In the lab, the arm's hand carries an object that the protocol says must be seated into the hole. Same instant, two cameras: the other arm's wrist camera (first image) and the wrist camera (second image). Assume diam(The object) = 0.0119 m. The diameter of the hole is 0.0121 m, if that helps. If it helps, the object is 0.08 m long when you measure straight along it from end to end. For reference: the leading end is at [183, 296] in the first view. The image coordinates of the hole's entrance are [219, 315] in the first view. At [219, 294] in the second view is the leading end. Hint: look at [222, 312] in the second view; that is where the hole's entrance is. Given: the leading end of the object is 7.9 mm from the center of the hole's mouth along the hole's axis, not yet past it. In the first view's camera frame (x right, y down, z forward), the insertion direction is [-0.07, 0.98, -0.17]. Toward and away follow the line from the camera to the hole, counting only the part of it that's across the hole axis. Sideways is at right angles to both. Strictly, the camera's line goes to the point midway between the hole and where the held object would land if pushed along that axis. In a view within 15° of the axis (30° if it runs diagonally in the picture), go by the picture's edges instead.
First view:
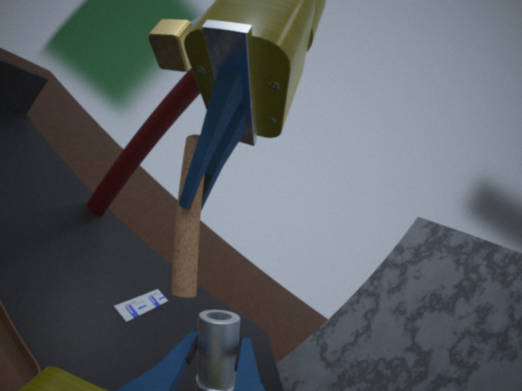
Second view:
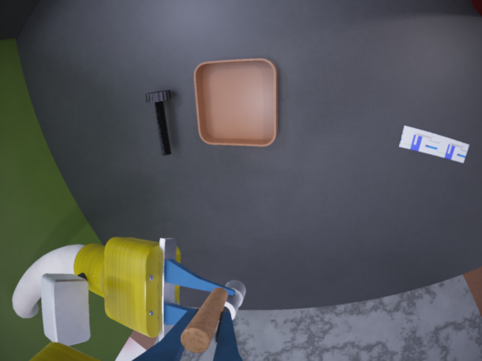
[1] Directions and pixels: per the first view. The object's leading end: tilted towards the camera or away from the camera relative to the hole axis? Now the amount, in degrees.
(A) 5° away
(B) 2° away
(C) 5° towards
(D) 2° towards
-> C
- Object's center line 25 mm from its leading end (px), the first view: [186, 244]
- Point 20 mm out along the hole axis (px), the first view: [221, 275]
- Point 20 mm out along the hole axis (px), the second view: [217, 322]
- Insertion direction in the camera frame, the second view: [0.11, 0.21, 0.97]
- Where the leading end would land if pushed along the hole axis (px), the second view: [221, 291]
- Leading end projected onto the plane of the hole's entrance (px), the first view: [183, 311]
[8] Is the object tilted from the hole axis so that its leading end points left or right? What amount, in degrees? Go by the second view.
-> 3° left
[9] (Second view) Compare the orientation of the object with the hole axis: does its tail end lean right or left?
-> Right
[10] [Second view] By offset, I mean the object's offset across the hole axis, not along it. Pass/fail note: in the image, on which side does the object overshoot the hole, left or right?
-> Left
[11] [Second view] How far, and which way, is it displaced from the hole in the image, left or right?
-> 9 mm left
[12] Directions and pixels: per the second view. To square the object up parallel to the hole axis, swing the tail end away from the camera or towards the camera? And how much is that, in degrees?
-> 4° away
